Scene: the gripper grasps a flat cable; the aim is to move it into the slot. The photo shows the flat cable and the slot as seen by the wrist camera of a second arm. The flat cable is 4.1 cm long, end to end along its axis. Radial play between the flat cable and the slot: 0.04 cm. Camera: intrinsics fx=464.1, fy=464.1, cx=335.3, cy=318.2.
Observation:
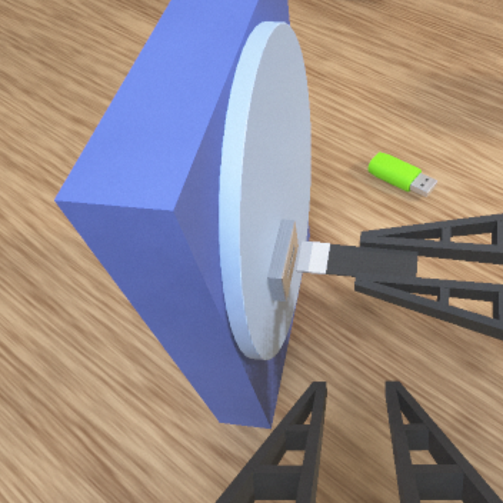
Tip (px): (299,256)
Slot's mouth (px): (291,261)
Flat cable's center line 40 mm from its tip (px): (414,266)
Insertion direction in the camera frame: [-0.99, -0.10, 0.08]
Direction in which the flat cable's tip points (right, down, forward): [-0.99, -0.10, 0.08]
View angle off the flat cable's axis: 80.5°
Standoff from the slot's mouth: 2.3 mm
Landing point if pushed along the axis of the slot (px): (293,255)
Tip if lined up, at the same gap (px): (297,261)
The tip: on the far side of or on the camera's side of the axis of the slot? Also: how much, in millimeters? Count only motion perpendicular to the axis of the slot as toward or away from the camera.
Can't tell exactly from this view: somewhere between 5.0 mm to the camera's side and 7.0 mm to the far side. A closer look or another angle would help.
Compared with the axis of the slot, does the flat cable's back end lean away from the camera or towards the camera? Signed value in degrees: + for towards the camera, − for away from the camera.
0.0
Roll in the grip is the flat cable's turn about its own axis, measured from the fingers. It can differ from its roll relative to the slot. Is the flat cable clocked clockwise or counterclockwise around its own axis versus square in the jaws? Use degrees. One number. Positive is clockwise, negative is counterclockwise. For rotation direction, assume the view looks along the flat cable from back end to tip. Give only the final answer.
0.0
